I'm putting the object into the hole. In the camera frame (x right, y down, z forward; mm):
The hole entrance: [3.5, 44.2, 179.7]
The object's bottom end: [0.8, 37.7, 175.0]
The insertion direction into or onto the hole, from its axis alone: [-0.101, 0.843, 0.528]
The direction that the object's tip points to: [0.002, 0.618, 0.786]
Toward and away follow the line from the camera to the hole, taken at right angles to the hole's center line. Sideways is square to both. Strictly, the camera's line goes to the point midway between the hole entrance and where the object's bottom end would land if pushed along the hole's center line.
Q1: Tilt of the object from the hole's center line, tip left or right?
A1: right

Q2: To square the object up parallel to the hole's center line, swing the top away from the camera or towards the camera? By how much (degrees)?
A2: 20 deg away

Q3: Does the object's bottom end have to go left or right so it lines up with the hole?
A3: right

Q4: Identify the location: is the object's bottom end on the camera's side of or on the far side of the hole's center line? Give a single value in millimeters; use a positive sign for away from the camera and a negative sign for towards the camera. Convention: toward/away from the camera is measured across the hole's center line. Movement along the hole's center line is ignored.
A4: -1
